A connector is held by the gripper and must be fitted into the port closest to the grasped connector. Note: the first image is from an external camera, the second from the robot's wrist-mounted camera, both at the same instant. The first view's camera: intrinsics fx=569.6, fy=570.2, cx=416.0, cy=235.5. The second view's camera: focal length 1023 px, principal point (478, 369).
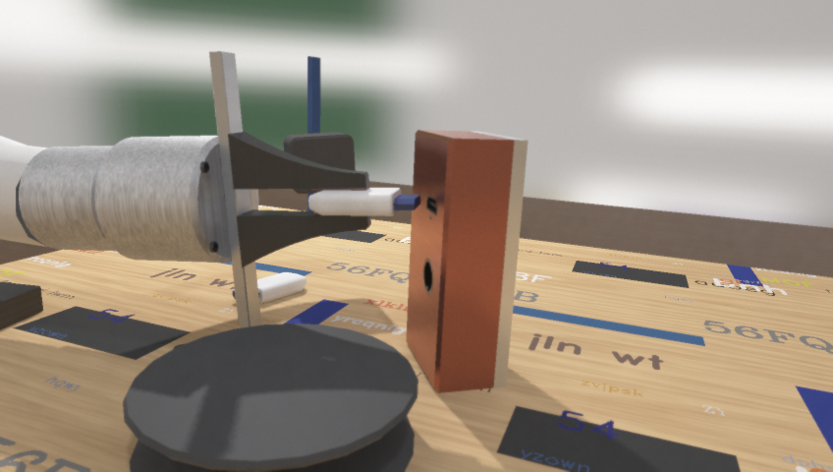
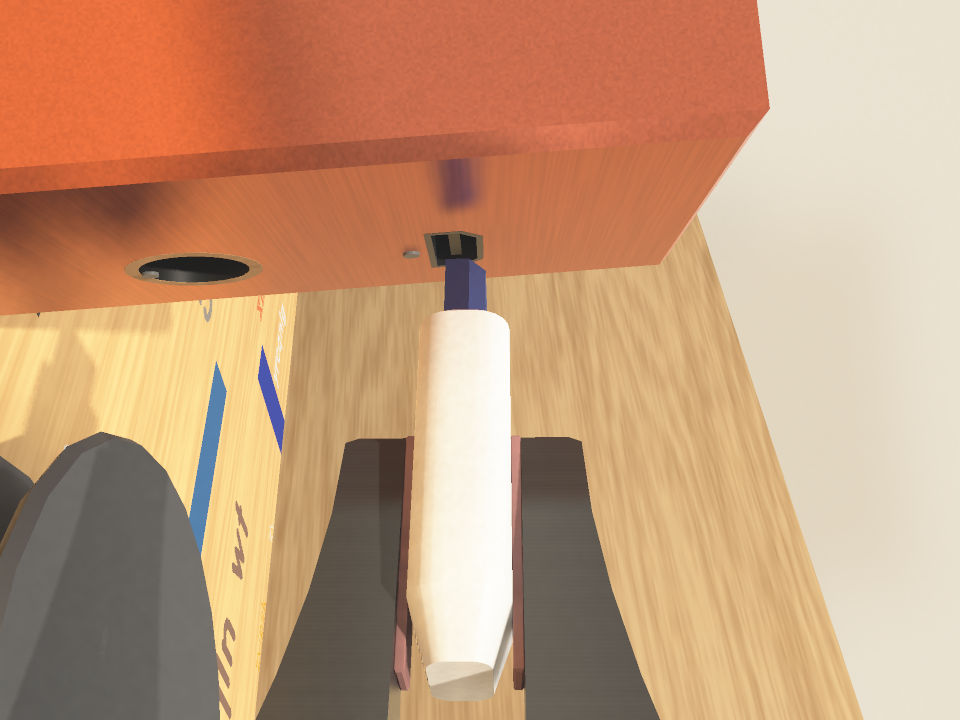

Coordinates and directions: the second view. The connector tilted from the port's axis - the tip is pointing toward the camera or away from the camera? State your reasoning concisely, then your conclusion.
If it were straight, the connector would be seen about 78° from end-on
It's seen about 52° from end-on
Its tail end leans 78 - 52 = 26° toward the camera, so its tip points away from the camera
Answer: away
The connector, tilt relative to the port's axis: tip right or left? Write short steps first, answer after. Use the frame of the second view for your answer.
Tip at (467, 295)
30 mm back along its center line: (463, 525)
If it were straight, that would be at (487, 550)
The difference has a component of 20.9 px left
At about 9.19 px/mm, that's 20.9 / 9.19 = 2.3 mm
Its tail end leans asin(2.3 / 30) = 4° that way, so its tip points right
Answer: right
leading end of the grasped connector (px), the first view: (417, 201)
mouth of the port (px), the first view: (431, 204)
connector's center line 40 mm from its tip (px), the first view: (327, 201)
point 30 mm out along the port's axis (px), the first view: (361, 205)
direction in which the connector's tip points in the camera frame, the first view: [0.98, 0.02, -0.20]
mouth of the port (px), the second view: (455, 249)
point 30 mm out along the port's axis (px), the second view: (474, 499)
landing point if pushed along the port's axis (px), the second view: (464, 247)
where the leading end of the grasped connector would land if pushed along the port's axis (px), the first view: (431, 201)
